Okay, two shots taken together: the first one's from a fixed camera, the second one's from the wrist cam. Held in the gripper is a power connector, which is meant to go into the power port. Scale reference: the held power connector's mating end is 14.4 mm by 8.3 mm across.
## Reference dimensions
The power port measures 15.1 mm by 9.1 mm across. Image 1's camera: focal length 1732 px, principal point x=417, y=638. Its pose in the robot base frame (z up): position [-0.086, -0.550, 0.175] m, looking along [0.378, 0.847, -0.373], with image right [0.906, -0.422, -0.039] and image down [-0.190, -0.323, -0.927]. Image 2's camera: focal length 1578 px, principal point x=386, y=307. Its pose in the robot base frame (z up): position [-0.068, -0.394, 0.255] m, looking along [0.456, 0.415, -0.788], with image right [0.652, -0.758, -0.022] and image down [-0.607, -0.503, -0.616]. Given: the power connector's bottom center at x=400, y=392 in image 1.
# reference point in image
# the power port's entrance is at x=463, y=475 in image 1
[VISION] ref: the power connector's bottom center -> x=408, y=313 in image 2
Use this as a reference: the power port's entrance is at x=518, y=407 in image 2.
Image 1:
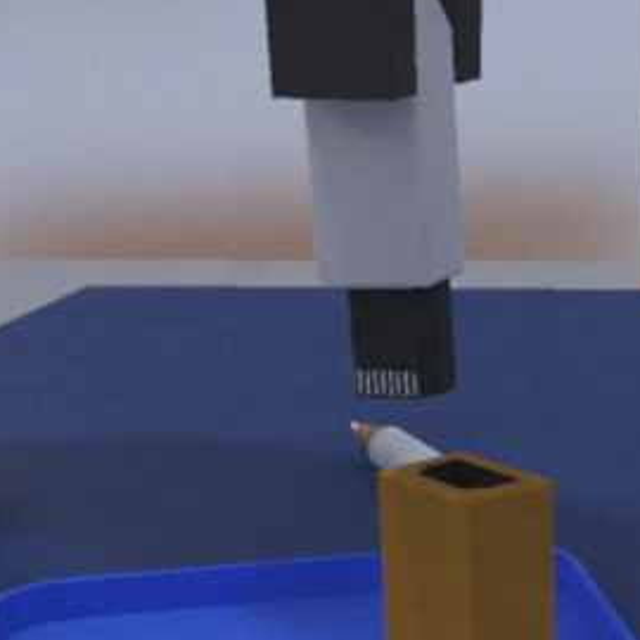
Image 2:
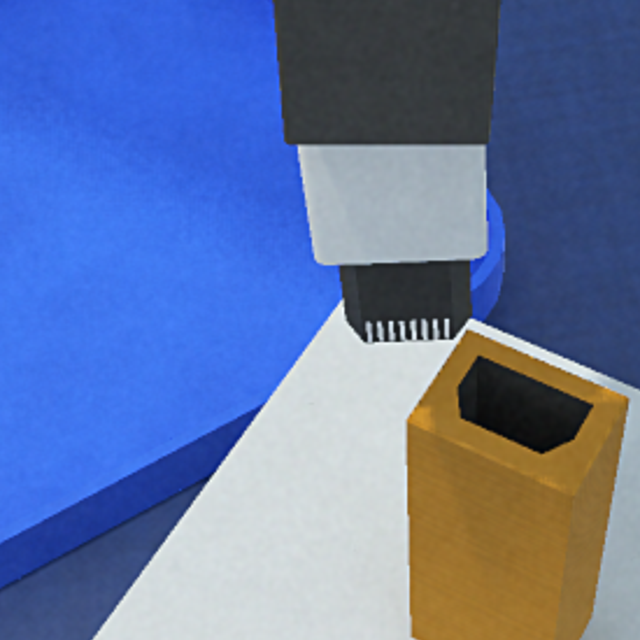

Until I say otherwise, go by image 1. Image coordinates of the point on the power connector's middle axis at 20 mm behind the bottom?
x=390, y=254
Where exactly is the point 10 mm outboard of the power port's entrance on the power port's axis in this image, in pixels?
x=461, y=407
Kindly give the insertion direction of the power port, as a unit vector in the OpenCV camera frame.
[0.04, 0.93, 0.37]
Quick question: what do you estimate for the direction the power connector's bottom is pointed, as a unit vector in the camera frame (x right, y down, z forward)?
[0.07, 0.94, 0.34]
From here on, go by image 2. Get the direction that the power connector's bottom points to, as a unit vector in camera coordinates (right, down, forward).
[0.06, 0.63, 0.77]
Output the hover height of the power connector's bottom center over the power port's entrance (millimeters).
9.7
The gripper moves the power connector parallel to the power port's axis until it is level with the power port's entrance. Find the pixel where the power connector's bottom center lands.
x=409, y=364
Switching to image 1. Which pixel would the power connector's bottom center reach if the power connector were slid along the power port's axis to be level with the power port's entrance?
x=403, y=456
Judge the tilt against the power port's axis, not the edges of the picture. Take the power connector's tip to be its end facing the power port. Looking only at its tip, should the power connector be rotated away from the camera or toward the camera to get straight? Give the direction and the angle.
Away from the camera, 2°
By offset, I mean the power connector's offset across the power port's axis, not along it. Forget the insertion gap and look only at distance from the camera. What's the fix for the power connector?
Move it toward the camera.
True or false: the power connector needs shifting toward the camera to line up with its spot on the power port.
True
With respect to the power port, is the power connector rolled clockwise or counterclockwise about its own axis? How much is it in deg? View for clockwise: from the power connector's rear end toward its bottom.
29 degrees counterclockwise
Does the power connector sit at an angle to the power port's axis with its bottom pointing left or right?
right
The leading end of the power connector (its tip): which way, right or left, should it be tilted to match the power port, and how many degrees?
Left, 2°
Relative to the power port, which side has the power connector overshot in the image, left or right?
Left
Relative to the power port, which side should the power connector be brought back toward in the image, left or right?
Right
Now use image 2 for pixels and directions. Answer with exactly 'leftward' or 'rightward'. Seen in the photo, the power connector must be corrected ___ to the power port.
rightward
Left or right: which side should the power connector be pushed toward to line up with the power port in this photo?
right
